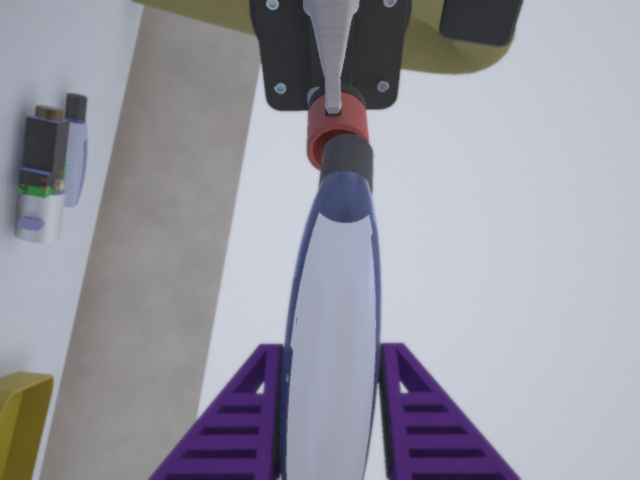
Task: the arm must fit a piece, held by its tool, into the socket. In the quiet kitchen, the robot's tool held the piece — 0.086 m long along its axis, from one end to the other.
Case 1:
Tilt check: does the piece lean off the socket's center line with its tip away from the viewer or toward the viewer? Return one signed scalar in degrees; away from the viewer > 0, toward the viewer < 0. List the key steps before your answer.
Tip at (348, 153)
50 mm back along its center line: (335, 314)
If it were straight, that would be at (356, 306)
The difference has a component of 8.4 px away from the viewer
At about 2.74 px/mm, that's 8.4 / 2.74 = 3.1 mm
Its rear end leans asin(3.1 / 50) = 4° that way, so its tip points toward the viewer
Answer: -4
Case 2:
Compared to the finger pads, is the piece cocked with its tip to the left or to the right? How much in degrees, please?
5° right
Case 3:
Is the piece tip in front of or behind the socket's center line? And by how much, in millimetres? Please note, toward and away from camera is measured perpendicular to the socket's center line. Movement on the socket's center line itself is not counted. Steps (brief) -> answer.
Tip at (348, 153), socket at (338, 151)
Gap along the axis ≈ 9.0 mm
Pushed straight in, it lands at (347, 133)
Its miss has a component of 17.7 px toward the viewer
Scale that way ≈ 2.83 px/mm
Offset = 17.7 / 2.83 = 6.3 mm
Answer: 6.3 mm in front
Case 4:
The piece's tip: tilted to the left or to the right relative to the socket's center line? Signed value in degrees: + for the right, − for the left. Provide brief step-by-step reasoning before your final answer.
Tip at (348, 153)
50 mm back along its center line: (335, 314)
If it were straight, that would be at (356, 306)
The difference has a component of 21.6 px to the left
At about 4.88 px/mm, that's 21.6 / 4.88 = 4.4 mm
Its rear end leans asin(4.4 / 50) = 5° that way, so its tip points to the right
Answer: 5
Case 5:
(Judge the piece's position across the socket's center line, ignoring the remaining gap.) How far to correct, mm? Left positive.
2.8 mm
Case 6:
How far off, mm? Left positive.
-2.8 mm
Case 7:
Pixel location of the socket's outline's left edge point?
(312, 153)
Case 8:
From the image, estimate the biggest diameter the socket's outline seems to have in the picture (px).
51
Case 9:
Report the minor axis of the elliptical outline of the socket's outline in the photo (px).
41
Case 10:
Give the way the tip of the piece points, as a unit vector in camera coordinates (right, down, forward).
[0.09, -0.78, 0.62]
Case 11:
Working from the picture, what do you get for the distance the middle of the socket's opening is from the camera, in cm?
14.3 cm
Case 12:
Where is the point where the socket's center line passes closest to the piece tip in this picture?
(338, 171)
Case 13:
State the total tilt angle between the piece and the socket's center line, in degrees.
6
